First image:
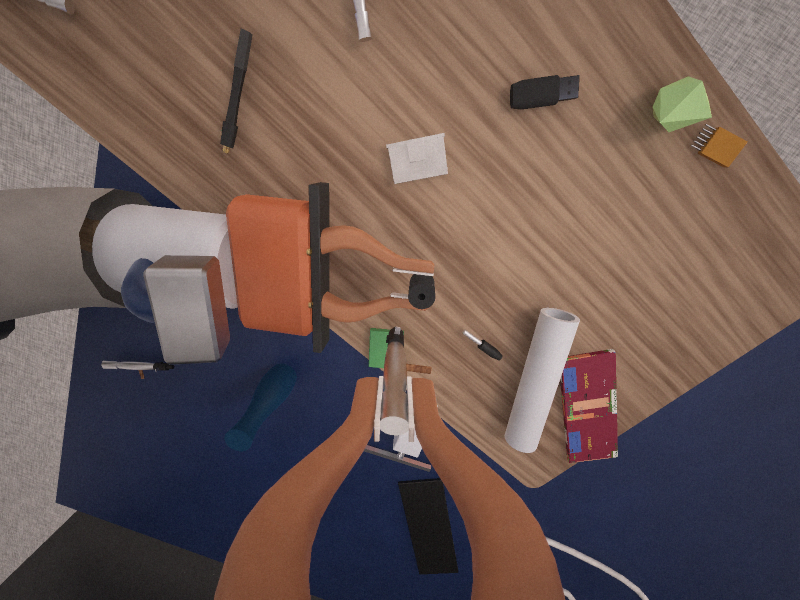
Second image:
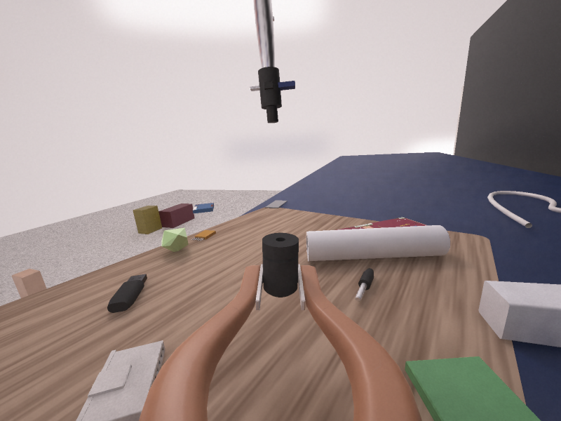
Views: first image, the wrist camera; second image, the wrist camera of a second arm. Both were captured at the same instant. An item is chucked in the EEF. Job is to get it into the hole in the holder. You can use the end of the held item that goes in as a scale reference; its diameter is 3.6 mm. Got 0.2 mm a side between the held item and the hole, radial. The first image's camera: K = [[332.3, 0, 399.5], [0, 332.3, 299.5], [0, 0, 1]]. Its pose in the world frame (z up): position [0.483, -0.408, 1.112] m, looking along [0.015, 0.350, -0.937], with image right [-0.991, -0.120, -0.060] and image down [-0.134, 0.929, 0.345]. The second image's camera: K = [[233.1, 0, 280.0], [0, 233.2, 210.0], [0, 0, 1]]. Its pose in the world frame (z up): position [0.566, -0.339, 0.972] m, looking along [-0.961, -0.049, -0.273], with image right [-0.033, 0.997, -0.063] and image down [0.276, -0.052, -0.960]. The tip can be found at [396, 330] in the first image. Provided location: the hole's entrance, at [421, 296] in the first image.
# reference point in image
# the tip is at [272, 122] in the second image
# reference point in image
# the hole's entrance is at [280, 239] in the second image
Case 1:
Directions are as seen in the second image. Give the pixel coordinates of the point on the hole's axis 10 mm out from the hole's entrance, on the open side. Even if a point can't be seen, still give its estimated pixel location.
[280, 217]
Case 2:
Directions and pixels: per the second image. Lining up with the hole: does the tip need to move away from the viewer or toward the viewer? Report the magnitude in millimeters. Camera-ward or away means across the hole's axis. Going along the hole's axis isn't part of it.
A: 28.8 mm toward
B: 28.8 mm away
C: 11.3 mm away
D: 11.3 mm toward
C
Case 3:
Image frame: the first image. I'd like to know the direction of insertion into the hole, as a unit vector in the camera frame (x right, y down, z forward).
[0.07, -0.40, 0.91]
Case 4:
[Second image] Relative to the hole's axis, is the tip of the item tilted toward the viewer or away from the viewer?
Toward
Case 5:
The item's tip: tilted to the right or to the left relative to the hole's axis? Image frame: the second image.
Right
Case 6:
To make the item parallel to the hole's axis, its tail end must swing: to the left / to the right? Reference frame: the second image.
Right
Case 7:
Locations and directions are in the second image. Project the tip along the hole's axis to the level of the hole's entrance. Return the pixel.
[274, 251]
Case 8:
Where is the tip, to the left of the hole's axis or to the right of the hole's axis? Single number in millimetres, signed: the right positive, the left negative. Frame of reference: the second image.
-2.6
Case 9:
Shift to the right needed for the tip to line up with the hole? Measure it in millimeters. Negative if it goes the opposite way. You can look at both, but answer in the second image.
2.6
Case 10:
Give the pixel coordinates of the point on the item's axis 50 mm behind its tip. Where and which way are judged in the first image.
[394, 399]
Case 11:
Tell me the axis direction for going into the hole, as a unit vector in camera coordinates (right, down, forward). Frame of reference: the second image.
[0.00, 0.96, 0.27]
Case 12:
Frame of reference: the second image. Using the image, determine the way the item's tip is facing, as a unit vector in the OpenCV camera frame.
[0.08, 0.97, 0.21]
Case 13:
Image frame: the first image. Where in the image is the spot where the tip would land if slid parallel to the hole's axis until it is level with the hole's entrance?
[402, 290]
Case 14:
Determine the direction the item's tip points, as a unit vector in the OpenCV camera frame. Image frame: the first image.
[0.00, -0.33, 0.94]
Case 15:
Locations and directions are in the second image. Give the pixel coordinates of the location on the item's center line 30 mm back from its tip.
[263, 16]
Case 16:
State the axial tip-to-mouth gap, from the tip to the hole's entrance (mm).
45.8 mm
